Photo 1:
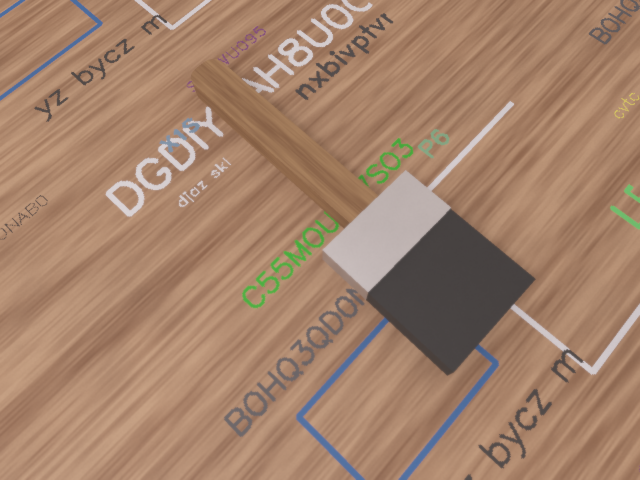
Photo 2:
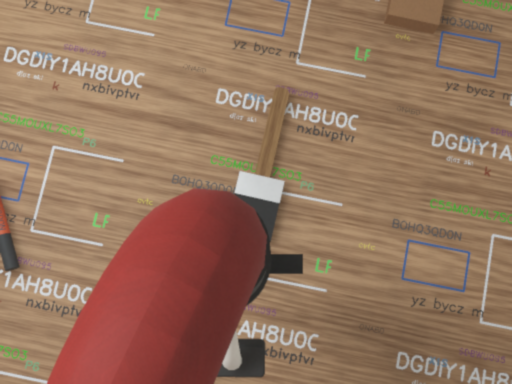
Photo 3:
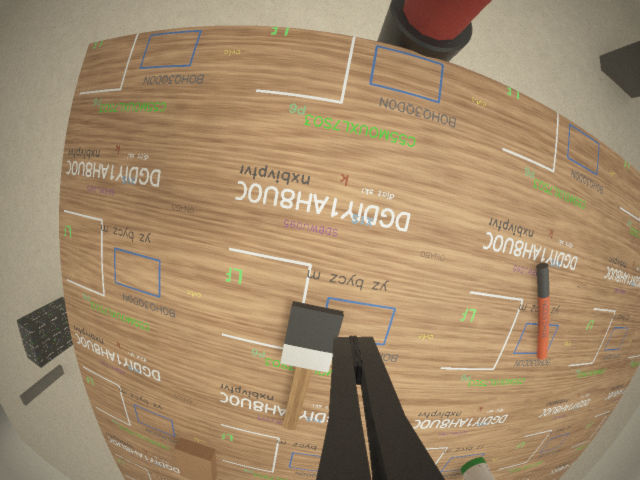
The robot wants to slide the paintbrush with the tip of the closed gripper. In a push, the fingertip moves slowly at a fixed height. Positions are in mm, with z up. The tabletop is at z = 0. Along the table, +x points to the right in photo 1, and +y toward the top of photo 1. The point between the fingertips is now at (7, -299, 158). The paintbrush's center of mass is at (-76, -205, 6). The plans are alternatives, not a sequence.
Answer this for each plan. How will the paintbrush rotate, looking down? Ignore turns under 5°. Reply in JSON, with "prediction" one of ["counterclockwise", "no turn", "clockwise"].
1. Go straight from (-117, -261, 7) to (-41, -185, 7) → {"prediction": "counterclockwise"}
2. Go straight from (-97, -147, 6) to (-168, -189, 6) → {"prediction": "counterclockwise"}
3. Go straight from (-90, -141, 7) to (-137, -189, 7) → {"prediction": "counterclockwise"}
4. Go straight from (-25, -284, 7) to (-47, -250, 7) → {"prediction": "no turn"}
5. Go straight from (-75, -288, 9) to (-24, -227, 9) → {"prediction": "counterclockwise"}
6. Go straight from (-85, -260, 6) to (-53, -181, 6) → {"prediction": "counterclockwise"}
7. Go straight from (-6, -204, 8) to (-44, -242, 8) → {"prediction": "clockwise"}
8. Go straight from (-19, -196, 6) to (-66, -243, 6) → {"prediction": "clockwise"}
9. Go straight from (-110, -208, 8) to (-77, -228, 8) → {"prediction": "counterclockwise"}
